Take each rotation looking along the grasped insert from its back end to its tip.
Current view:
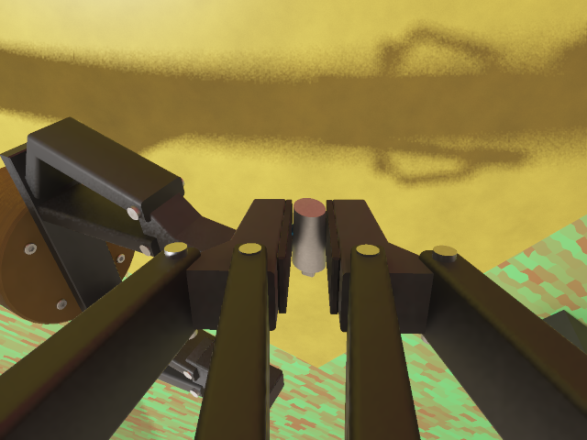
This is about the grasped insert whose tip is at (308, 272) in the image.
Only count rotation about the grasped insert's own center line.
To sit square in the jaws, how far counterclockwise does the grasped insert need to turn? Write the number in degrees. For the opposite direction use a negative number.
17

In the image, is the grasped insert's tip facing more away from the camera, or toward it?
away
